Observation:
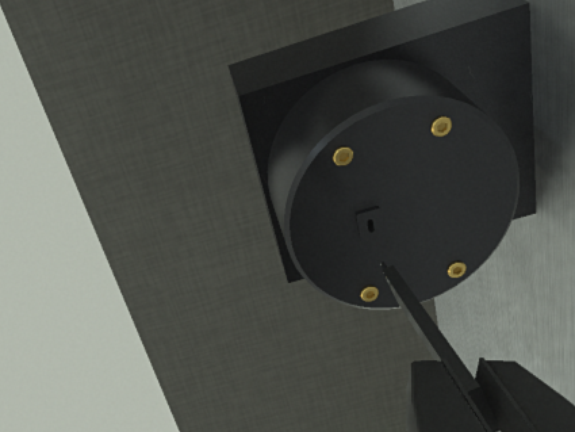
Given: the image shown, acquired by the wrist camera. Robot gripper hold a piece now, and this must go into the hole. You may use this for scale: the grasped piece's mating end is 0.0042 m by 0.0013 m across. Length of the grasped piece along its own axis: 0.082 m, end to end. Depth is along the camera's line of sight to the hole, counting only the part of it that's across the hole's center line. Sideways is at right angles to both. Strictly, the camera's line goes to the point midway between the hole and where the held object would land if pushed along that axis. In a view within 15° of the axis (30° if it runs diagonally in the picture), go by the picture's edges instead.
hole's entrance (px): [370, 225]
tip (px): [384, 267]
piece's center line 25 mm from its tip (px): [406, 299]
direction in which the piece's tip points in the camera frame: [0.04, -0.39, 0.92]
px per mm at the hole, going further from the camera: 2.8
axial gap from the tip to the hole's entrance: 24.4 mm
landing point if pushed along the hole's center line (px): [363, 227]
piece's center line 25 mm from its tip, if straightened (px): [411, 318]

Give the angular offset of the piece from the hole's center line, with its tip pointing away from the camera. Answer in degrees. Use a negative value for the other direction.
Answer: 13

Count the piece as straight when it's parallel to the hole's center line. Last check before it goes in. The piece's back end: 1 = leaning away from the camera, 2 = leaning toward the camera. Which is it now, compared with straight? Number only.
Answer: 2

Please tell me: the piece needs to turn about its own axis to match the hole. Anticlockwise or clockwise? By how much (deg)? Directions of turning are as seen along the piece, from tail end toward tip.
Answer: Hard to tell from this view: somewhere between 36° clockwise and 8° clockwise. A closer look or another angle would help.

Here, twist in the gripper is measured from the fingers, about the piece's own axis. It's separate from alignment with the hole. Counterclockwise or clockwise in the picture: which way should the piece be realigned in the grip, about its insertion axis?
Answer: clockwise

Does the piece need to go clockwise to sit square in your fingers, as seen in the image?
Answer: Yes
